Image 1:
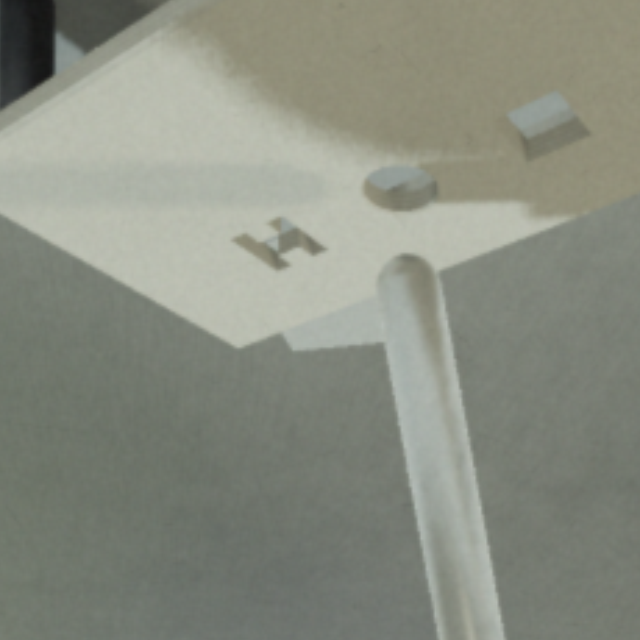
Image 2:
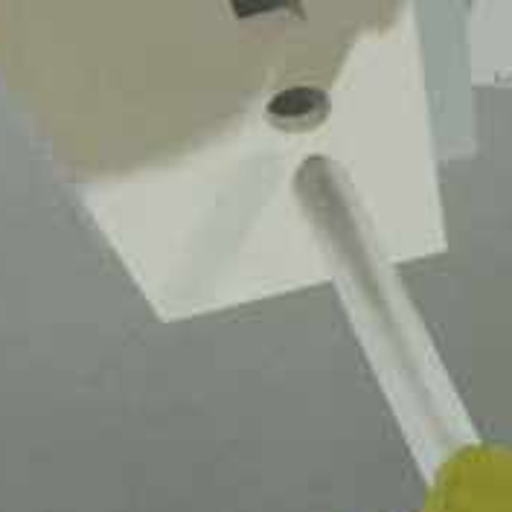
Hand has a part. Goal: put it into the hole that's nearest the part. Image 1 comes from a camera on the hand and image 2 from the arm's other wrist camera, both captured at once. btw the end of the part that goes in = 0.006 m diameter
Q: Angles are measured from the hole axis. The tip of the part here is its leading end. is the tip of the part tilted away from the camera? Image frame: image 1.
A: no
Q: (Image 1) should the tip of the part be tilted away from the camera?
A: yes
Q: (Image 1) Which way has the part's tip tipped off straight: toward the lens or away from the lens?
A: Toward the lens, by 6°.
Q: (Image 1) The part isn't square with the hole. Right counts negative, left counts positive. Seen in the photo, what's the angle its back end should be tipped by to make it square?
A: 10°
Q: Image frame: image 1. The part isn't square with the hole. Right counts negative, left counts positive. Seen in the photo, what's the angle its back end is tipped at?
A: -10°
